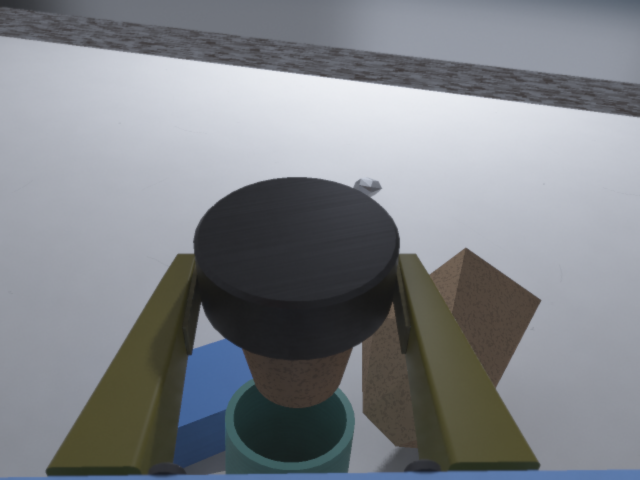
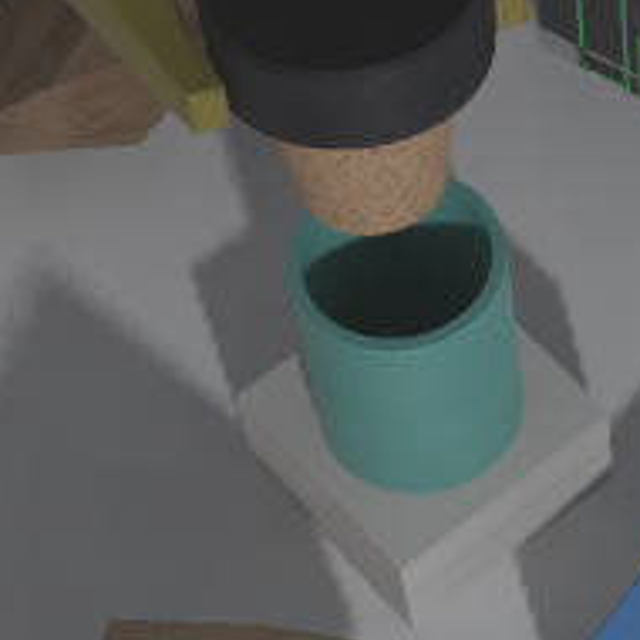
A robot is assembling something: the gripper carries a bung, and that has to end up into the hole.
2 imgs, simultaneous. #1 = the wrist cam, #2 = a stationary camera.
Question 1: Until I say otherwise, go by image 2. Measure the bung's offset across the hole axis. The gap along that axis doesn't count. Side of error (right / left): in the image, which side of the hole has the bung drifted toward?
Left

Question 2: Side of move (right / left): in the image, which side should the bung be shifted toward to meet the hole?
Right

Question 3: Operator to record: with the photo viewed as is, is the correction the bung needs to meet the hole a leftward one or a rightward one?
Rightward

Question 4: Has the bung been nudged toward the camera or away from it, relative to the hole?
Away from it

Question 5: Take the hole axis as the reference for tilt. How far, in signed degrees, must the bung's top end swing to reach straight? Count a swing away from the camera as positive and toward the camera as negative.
-8°

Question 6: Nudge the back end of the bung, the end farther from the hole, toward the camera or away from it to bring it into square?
Toward the camera
